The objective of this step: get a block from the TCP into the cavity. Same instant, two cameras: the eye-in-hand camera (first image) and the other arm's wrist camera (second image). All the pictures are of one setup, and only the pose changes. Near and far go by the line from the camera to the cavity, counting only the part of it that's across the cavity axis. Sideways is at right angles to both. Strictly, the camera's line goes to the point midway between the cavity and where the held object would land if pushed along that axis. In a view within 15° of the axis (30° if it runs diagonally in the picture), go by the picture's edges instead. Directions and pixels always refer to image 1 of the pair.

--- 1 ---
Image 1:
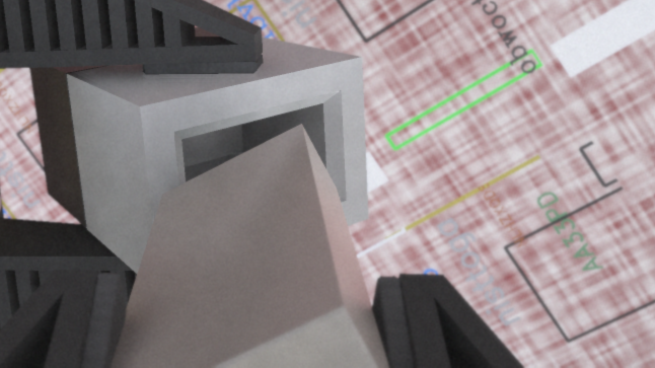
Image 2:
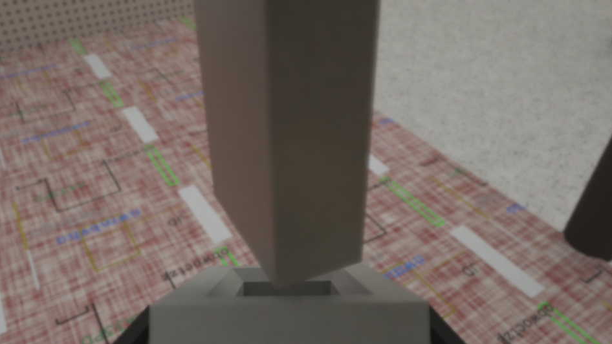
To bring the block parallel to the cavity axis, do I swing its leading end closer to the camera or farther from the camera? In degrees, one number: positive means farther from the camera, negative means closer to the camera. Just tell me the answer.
-28

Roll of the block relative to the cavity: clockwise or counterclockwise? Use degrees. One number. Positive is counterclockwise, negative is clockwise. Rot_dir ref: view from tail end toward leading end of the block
24

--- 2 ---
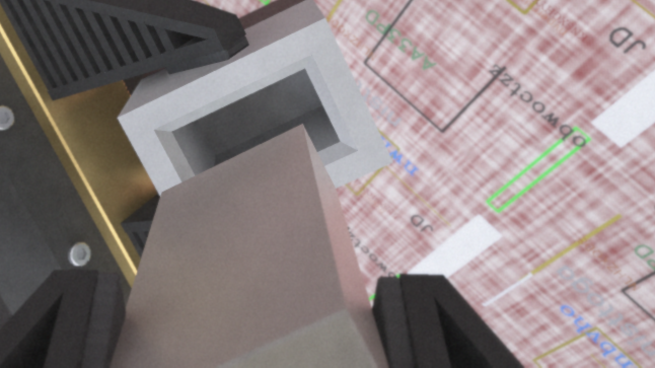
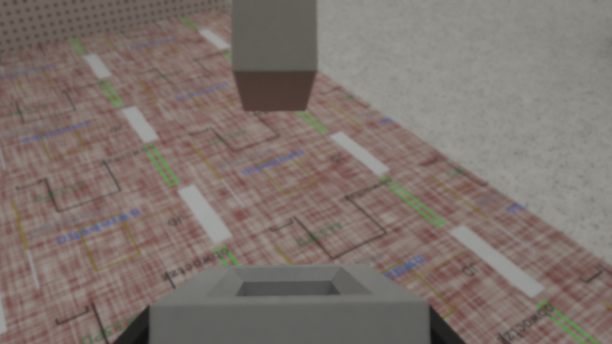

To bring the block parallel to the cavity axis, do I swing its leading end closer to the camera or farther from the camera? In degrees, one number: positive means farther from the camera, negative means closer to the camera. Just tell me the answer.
0

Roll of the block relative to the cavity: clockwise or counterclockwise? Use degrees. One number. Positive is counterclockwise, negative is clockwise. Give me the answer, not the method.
1
